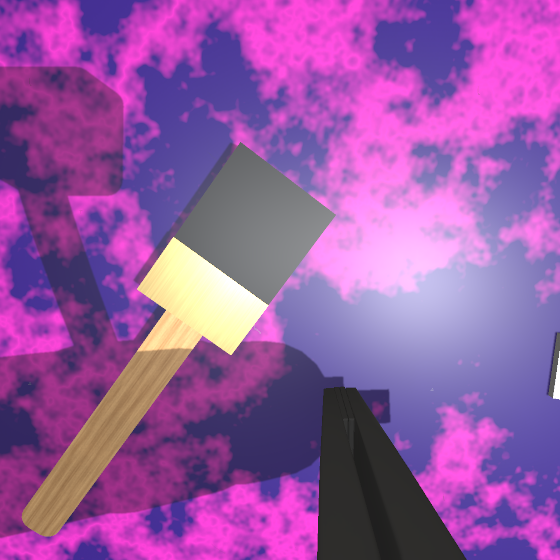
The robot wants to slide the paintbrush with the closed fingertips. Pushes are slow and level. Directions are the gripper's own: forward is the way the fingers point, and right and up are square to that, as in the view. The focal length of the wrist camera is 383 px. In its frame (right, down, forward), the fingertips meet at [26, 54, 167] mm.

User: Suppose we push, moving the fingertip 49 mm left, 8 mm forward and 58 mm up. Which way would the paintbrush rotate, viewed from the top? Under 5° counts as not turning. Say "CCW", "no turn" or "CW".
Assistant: CCW
